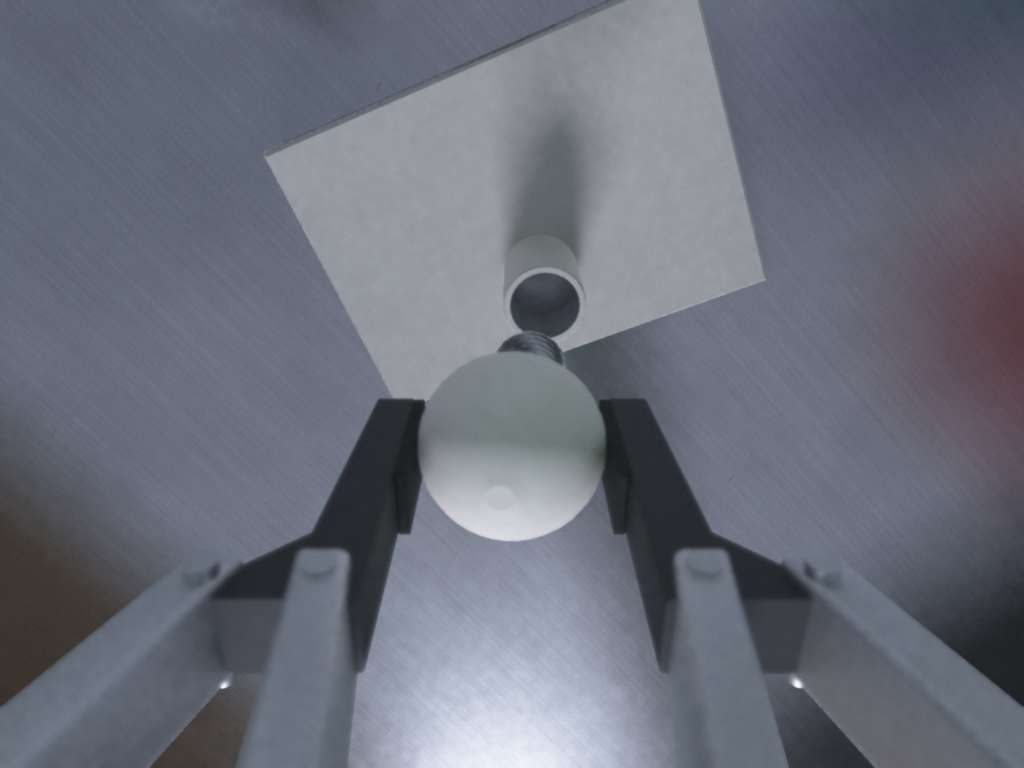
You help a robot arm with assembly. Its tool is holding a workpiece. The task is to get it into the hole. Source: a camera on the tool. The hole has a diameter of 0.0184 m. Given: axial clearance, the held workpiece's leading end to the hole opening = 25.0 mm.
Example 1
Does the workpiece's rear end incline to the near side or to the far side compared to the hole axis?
Near side

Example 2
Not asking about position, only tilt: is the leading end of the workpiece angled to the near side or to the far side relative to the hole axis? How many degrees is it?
Far side, 1.8°

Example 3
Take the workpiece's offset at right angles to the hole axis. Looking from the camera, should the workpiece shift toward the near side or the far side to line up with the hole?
Near side

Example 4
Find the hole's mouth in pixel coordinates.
(544, 306)

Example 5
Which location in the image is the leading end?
(530, 363)

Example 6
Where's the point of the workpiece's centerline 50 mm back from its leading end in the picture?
(503, 480)

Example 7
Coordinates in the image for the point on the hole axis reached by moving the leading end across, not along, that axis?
(549, 344)

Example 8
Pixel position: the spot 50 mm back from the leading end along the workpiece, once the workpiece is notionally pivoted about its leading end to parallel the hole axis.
(537, 486)

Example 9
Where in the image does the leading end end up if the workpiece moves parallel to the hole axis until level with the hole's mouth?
(528, 323)
